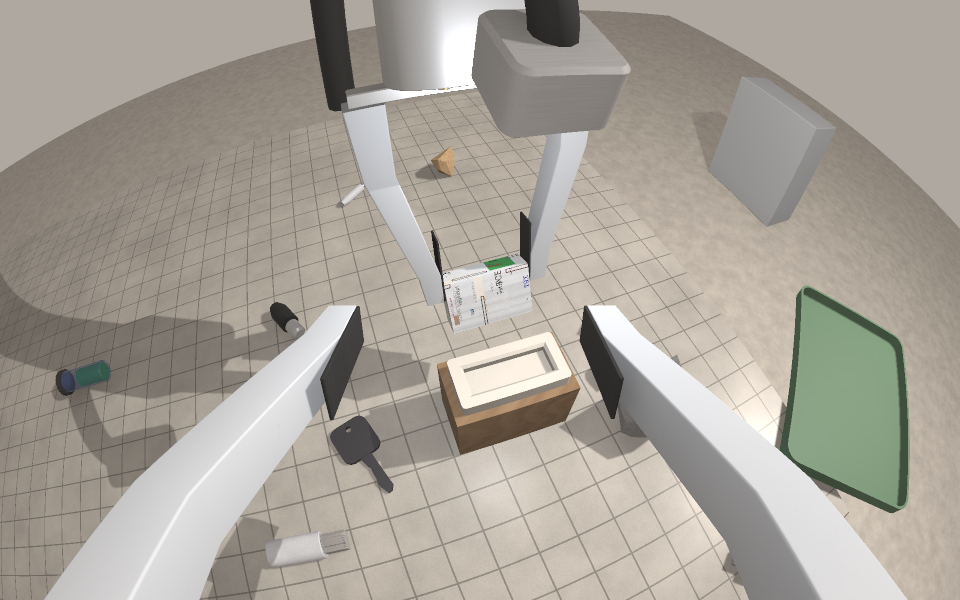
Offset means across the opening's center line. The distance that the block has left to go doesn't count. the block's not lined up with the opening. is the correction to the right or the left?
to the right
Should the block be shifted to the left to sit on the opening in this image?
No
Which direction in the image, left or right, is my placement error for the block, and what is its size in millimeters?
Left, 13.5 mm
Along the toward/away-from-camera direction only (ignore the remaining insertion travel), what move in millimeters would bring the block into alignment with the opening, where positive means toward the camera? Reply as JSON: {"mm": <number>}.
{"mm": 30.2}
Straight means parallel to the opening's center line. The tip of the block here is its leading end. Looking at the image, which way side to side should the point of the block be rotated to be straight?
Left
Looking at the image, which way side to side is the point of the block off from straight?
Right
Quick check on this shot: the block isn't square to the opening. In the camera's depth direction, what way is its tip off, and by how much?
Toward the camera, 21°
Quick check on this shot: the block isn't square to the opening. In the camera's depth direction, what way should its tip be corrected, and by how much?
Away from the camera, 21°
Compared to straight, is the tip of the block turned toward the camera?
Yes
